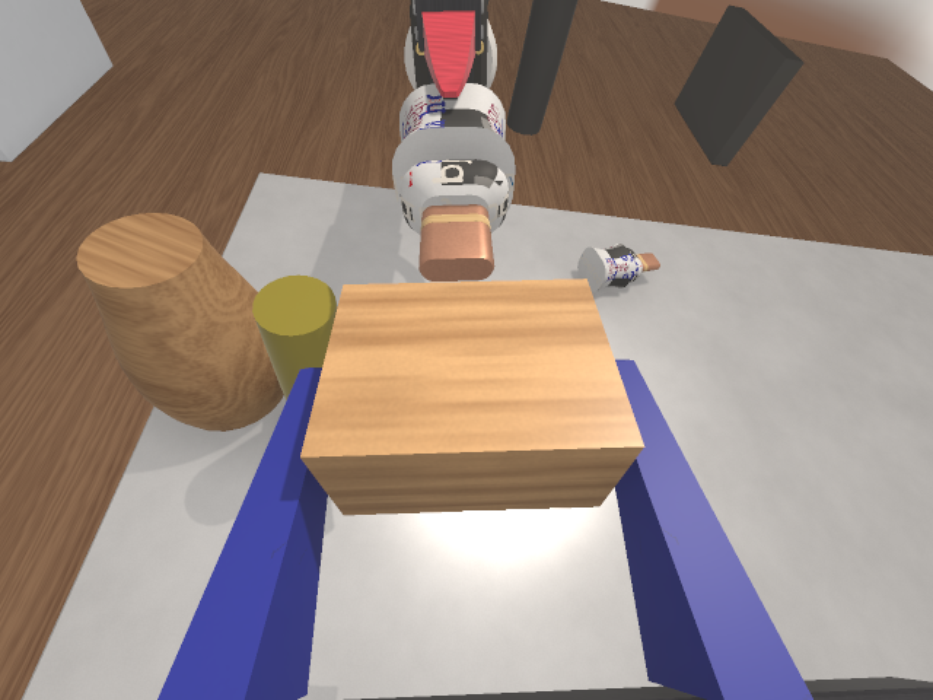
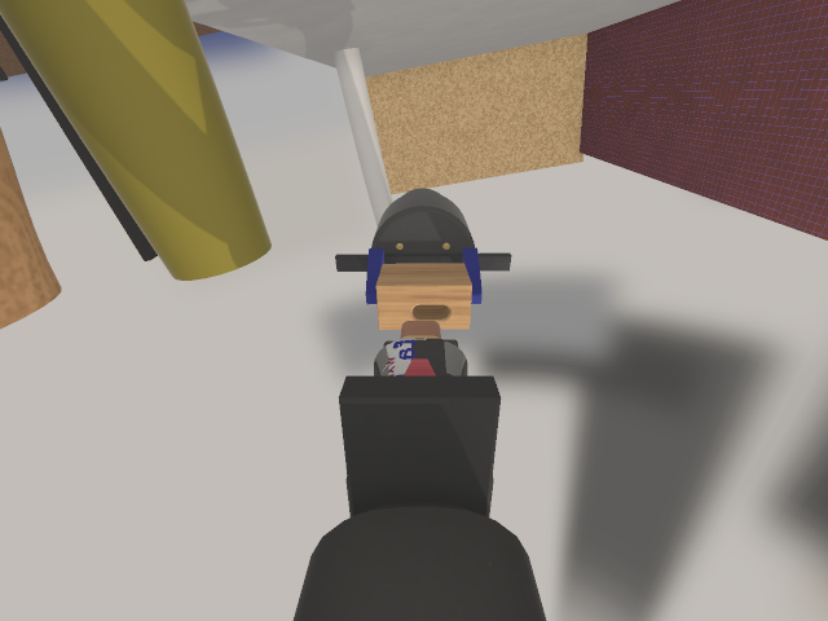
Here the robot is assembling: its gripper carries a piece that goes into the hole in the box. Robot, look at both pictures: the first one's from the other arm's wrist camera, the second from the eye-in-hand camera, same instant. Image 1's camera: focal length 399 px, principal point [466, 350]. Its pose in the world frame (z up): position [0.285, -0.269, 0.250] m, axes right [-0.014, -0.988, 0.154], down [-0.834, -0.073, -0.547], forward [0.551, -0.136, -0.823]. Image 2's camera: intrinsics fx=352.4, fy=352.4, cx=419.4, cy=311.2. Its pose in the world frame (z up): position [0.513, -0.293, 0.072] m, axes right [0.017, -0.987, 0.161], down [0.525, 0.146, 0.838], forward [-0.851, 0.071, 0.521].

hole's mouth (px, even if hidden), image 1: [482, 315]
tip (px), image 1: [456, 270]
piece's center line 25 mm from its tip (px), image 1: [455, 214]
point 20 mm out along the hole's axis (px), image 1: [478, 262]
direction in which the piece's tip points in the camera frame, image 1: [0.03, 0.80, -0.60]
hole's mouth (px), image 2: [431, 312]
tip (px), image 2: [420, 327]
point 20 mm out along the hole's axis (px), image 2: [432, 329]
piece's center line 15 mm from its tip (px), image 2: [420, 342]
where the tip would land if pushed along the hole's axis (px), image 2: [420, 313]
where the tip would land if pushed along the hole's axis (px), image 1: [457, 315]
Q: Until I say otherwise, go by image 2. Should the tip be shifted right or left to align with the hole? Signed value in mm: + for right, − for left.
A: 6
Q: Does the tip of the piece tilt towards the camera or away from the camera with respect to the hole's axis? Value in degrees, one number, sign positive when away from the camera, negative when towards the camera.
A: -3
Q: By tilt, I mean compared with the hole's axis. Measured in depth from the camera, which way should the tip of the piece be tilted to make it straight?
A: Away from the camera
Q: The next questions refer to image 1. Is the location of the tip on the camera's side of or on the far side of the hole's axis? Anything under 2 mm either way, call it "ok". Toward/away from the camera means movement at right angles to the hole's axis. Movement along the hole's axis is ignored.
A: ok
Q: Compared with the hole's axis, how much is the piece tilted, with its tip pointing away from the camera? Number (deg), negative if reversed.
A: 3
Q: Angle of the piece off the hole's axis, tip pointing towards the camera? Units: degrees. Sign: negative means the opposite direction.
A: -3
